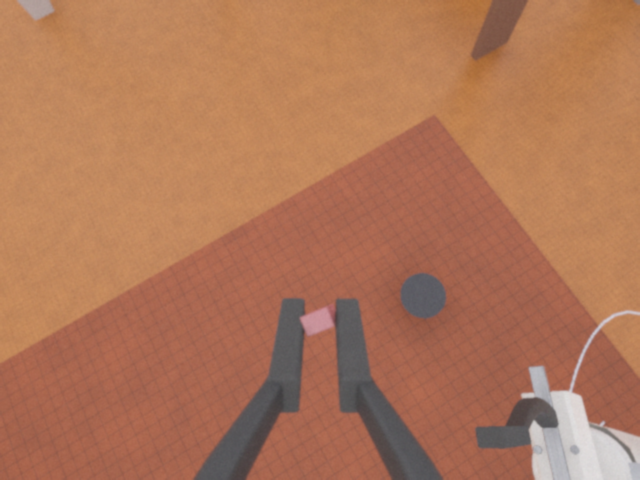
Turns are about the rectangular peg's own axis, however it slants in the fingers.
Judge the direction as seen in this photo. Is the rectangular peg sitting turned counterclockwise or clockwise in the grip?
counterclockwise
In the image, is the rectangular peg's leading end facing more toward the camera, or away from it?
away
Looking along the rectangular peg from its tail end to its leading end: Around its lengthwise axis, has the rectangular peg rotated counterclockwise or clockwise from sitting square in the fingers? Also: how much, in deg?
counterclockwise, 21.9°
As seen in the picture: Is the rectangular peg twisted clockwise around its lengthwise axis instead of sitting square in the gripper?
no
